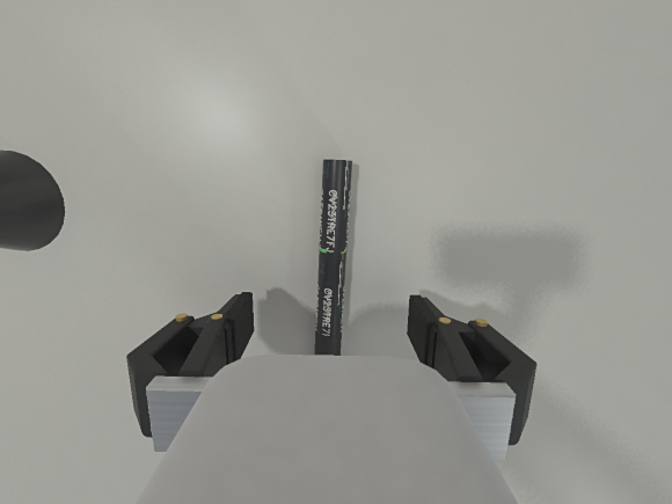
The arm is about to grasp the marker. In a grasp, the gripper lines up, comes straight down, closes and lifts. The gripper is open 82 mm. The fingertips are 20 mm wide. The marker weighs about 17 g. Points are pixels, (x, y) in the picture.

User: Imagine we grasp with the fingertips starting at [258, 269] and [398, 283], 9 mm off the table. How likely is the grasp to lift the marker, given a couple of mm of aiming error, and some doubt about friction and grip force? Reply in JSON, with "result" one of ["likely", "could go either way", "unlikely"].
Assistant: {"result": "could go either way"}
